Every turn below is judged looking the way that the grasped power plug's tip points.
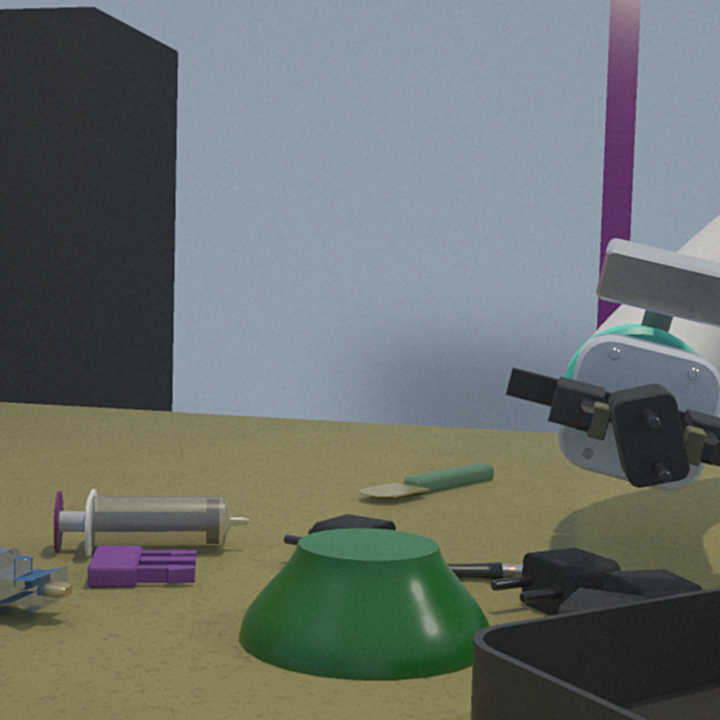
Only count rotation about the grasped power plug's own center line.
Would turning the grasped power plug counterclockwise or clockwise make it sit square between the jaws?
counterclockwise
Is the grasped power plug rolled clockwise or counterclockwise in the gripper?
clockwise
